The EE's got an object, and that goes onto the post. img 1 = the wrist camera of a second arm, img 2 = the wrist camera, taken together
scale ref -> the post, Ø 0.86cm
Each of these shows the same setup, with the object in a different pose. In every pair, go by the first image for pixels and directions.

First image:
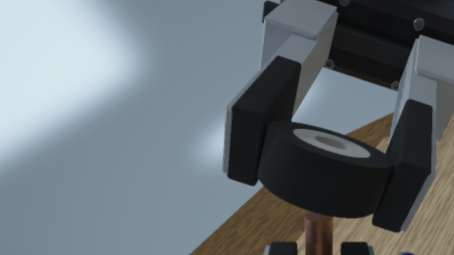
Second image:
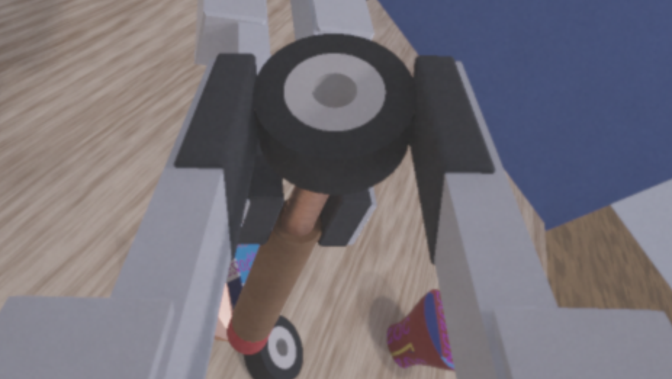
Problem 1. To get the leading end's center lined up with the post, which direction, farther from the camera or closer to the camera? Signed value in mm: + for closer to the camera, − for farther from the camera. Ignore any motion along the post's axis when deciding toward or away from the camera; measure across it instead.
-3
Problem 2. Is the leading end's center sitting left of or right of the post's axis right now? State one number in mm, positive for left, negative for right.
0
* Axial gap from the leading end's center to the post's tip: 9 mm

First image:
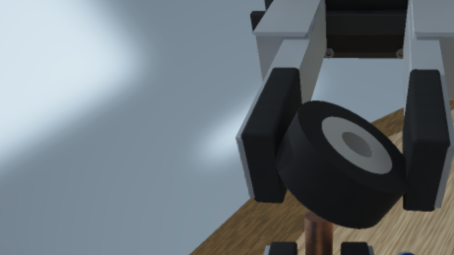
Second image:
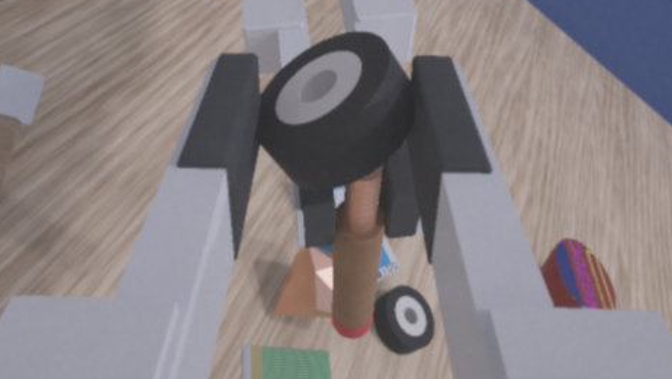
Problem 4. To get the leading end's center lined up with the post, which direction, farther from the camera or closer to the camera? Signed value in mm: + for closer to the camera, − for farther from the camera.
-3
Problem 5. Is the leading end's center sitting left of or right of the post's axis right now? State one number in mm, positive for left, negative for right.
-3
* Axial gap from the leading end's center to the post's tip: 11 mm

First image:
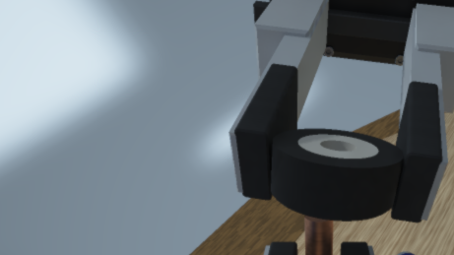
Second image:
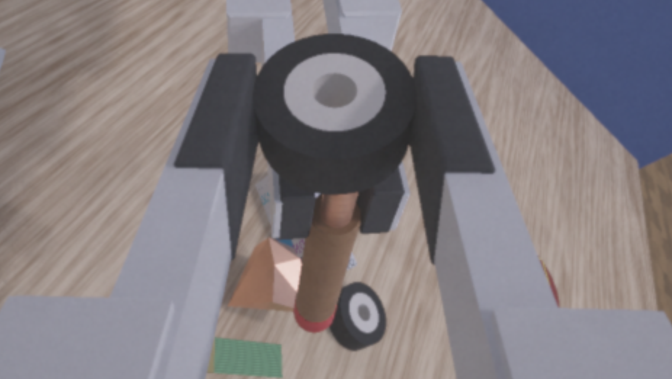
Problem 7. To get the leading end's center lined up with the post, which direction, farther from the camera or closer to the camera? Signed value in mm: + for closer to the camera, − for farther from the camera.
-3
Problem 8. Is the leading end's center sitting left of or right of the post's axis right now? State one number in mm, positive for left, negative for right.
-4
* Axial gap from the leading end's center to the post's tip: 8 mm
